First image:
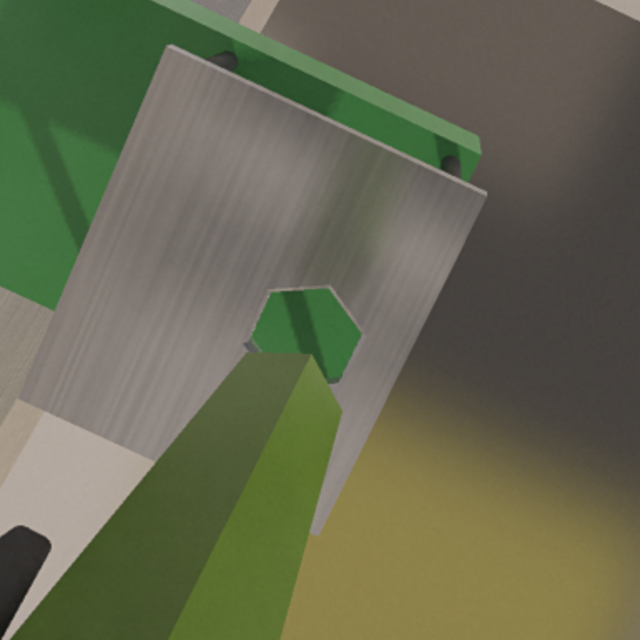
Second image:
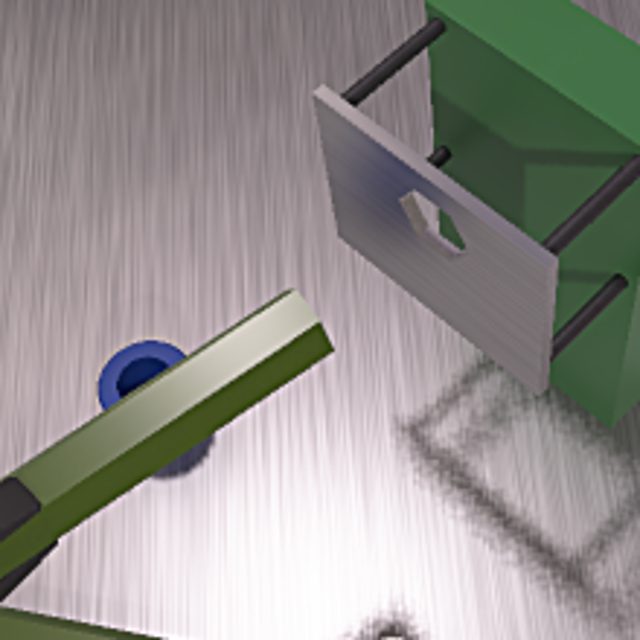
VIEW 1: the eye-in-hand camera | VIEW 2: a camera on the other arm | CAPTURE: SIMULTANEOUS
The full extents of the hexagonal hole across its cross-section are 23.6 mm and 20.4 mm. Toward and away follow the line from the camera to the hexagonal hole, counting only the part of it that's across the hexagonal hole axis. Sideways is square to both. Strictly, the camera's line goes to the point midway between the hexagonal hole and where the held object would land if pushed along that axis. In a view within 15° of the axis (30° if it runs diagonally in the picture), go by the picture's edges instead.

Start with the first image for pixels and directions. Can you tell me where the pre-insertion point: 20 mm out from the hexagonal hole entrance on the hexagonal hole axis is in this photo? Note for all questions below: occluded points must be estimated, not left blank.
(289, 378)
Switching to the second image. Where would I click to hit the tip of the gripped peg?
(311, 319)
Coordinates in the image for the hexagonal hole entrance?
(433, 226)
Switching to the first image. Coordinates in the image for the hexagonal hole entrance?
(304, 339)
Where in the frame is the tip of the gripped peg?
(277, 409)
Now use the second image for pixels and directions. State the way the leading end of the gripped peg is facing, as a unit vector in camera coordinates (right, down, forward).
[0.81, -0.55, 0.22]
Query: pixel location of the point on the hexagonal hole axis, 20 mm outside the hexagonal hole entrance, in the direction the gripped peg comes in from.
(380, 274)
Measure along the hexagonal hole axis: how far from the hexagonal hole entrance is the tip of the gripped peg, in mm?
41.1 mm
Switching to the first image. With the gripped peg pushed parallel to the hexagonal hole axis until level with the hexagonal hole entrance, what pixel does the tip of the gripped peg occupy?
(311, 322)
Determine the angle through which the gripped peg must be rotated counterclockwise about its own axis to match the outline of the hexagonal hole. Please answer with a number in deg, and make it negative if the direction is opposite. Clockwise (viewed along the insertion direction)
6
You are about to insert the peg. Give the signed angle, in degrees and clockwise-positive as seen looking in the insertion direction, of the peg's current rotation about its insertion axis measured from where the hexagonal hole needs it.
+6°
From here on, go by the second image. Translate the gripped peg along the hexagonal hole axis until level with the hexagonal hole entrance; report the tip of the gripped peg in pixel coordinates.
(423, 219)
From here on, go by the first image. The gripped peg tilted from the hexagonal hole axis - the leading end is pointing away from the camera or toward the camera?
away
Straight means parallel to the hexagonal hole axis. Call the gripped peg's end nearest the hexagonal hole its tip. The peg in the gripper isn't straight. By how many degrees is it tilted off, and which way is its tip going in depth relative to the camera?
11°, tip away from the camera
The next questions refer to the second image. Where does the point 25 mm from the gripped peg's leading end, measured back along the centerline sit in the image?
(229, 374)
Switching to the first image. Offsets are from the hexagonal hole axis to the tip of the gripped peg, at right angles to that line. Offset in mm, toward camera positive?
3.9 mm
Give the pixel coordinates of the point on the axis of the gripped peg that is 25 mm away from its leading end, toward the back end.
(254, 453)
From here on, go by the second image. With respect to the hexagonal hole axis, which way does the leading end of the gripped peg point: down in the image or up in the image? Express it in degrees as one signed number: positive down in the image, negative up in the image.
8
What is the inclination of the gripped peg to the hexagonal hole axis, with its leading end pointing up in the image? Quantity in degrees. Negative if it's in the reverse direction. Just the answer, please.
-8
